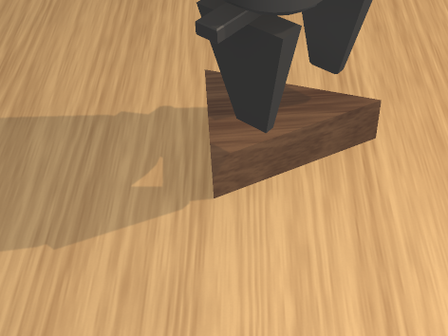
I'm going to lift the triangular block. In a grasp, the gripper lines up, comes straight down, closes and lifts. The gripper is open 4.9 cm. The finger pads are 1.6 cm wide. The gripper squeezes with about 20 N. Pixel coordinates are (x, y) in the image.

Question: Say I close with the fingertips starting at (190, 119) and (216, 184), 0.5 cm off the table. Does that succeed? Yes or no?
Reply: No
